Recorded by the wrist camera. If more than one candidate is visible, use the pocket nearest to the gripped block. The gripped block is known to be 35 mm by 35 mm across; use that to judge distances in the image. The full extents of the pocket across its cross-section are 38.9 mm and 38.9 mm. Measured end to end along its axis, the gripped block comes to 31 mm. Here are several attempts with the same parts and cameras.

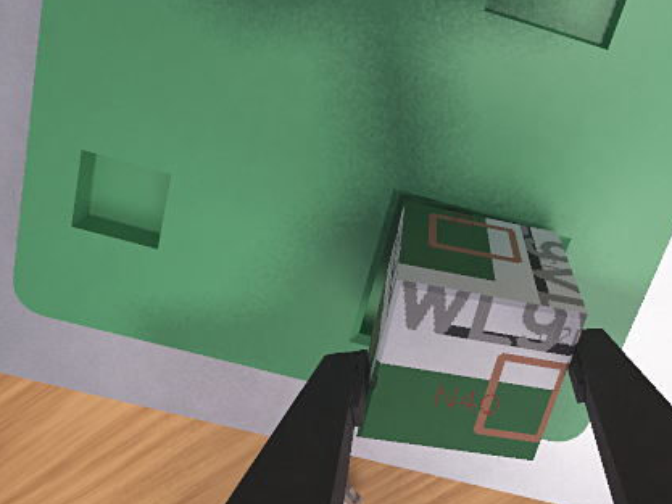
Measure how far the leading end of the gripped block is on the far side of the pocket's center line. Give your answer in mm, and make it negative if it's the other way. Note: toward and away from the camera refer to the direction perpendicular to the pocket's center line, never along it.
-4.5

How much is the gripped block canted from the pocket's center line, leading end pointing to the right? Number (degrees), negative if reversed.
-5

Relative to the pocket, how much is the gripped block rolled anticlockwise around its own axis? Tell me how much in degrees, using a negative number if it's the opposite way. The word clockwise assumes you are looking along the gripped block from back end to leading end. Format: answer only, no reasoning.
2

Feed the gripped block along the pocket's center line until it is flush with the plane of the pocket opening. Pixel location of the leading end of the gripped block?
(463, 274)

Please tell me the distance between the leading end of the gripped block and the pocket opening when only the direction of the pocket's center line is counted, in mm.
3.2 mm

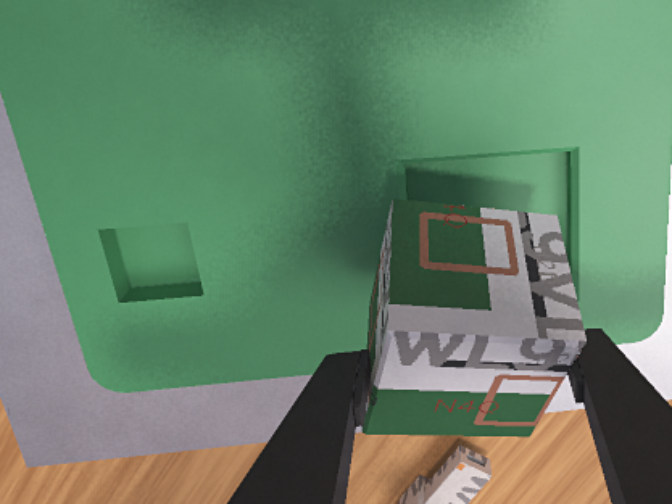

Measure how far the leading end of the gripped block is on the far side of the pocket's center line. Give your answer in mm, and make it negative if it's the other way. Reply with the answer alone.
-0.8

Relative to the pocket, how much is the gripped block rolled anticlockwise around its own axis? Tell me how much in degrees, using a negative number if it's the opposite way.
-15

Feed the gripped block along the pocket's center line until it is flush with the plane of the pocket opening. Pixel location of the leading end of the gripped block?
(457, 236)

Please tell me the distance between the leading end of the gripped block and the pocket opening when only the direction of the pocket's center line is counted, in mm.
9.8 mm

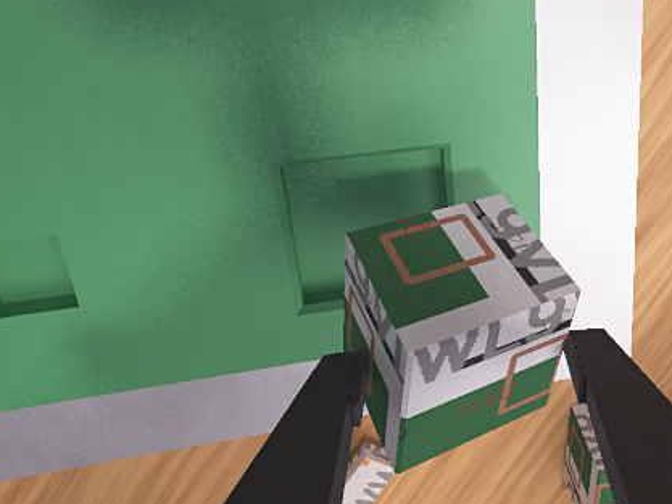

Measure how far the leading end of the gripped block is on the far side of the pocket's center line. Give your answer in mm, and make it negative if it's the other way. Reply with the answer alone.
-0.2

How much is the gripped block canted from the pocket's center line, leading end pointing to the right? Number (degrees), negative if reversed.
-18

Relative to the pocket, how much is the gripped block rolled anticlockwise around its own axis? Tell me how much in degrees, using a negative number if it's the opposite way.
-6

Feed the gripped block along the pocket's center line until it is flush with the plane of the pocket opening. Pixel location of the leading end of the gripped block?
(413, 225)

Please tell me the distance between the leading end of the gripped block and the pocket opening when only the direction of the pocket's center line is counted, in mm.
20.9 mm

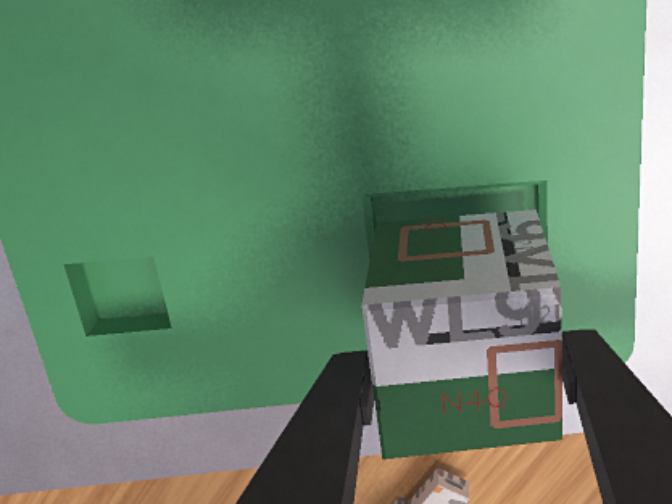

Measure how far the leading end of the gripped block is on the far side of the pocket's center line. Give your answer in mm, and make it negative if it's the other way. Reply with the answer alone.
0.0

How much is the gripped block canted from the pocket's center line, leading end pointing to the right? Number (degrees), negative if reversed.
0

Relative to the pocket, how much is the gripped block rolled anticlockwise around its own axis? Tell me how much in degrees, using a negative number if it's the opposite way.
0

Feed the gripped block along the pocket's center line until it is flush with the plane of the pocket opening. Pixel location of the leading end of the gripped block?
(460, 267)

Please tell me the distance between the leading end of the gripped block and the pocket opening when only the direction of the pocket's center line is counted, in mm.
6.3 mm

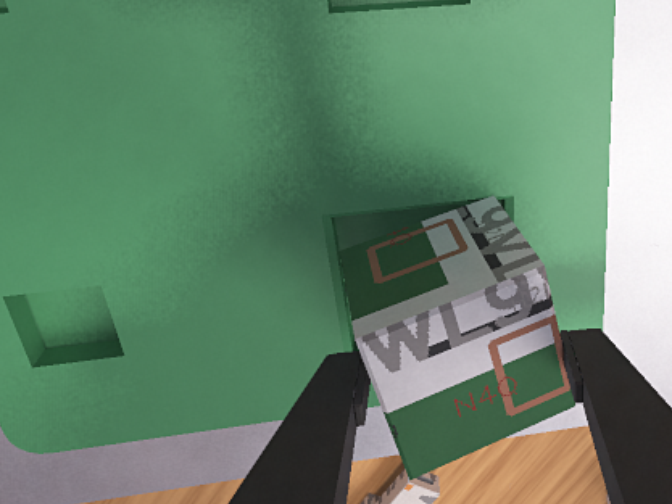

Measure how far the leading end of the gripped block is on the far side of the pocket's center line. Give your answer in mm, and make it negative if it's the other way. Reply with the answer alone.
-1.8

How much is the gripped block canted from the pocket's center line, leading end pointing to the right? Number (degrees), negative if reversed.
-10

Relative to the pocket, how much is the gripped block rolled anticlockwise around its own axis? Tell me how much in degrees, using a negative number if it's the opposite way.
10

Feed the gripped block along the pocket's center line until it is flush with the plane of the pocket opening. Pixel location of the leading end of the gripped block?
(436, 276)

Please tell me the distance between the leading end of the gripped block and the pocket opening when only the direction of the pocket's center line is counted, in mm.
3.3 mm

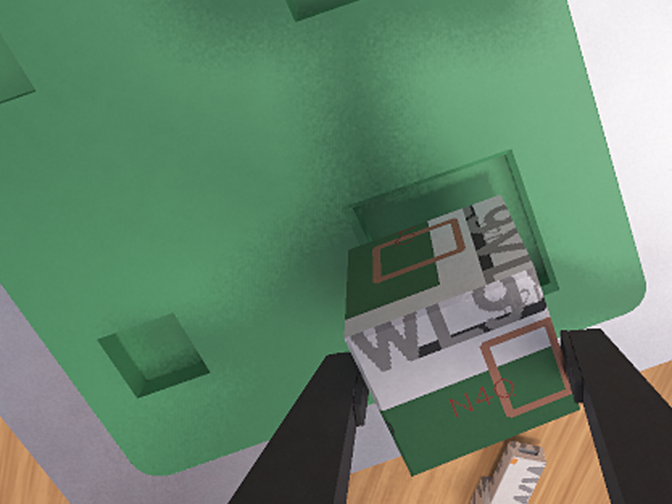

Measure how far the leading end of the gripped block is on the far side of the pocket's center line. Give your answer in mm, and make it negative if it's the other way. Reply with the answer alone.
0.8

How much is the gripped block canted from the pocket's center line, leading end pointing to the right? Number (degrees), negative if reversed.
-4

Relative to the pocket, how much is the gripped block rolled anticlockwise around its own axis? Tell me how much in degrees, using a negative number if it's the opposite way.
-1

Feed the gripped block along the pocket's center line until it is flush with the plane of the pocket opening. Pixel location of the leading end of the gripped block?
(447, 254)

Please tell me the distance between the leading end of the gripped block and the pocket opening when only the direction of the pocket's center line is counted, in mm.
12.5 mm

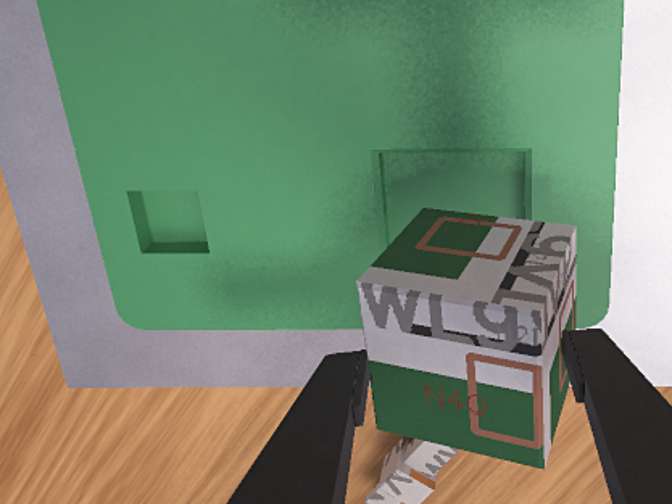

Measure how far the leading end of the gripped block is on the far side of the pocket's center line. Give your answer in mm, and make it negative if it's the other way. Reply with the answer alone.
-1.3

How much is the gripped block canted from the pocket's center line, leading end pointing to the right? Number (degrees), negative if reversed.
17

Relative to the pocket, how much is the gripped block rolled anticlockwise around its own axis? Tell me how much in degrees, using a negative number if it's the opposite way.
1

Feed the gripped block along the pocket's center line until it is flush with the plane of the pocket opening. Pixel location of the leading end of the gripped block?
(502, 220)

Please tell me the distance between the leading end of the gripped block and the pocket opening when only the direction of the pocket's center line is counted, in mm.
29.4 mm

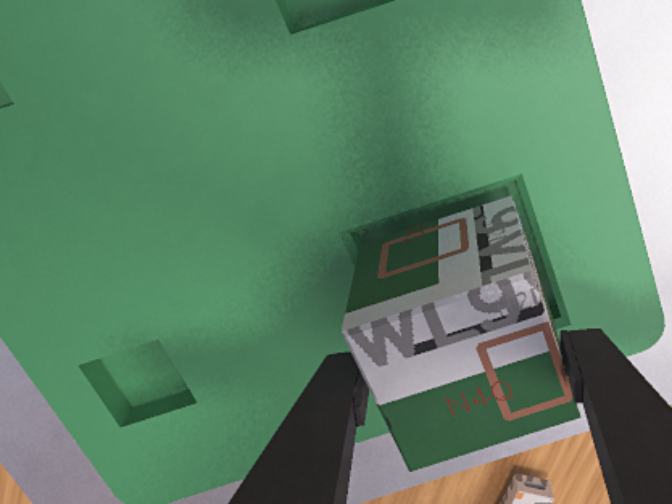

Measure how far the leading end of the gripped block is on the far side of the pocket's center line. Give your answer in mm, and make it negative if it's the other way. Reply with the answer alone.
0.0

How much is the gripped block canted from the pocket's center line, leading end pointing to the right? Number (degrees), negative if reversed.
0

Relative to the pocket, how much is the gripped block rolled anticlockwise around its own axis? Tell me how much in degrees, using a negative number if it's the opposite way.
0

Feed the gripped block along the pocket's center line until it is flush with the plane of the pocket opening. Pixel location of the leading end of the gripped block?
(460, 281)

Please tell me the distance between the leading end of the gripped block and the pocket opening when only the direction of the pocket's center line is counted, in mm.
0.5 mm
